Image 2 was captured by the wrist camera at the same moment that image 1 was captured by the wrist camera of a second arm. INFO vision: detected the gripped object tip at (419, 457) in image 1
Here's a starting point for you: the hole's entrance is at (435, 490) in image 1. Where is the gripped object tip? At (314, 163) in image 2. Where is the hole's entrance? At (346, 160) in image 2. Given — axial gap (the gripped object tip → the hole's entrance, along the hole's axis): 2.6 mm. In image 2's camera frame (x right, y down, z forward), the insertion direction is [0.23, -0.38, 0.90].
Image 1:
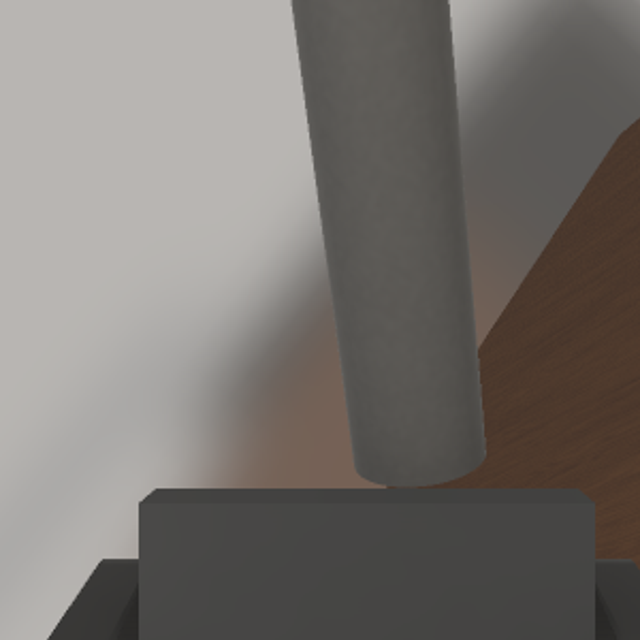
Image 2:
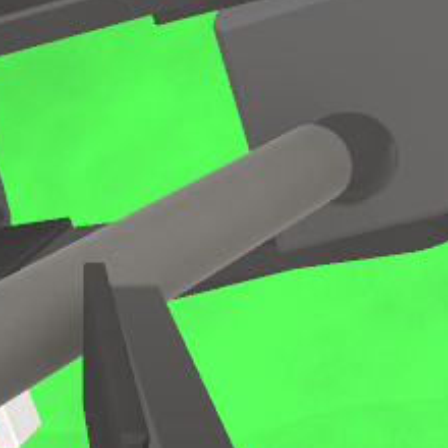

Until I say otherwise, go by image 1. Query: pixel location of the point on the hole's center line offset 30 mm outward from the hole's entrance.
(435, 123)

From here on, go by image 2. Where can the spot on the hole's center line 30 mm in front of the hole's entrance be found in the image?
(354, 239)

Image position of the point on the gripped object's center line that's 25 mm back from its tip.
(213, 220)

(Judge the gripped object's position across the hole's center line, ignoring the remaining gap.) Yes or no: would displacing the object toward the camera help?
No

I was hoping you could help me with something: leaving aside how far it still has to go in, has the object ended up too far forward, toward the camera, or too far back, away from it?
forward

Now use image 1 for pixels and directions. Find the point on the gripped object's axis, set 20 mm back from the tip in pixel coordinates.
(392, 204)

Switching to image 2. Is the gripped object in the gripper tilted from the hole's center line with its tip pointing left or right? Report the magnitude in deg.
28° right

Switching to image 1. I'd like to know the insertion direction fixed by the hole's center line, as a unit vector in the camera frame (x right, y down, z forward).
[0.00, 1.00, 0.02]

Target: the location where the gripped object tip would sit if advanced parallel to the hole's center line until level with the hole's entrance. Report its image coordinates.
(419, 490)

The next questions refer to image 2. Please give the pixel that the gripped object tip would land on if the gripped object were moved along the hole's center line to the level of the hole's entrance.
(314, 157)

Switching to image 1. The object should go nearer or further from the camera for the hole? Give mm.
Further, 4 mm.

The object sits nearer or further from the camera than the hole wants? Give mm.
Nearer, 4 mm.

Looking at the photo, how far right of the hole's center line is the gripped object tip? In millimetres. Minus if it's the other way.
-1

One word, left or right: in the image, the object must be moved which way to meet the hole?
right
